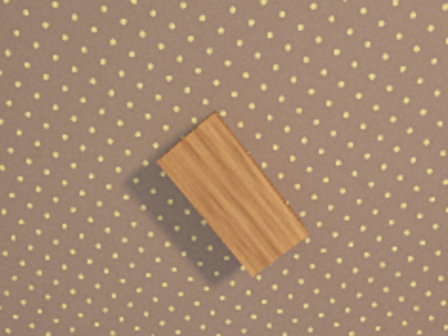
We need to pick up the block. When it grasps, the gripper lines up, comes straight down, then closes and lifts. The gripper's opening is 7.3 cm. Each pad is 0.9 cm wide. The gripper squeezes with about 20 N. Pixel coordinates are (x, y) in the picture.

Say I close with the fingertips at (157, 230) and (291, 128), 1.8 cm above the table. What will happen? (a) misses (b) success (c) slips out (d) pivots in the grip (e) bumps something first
b
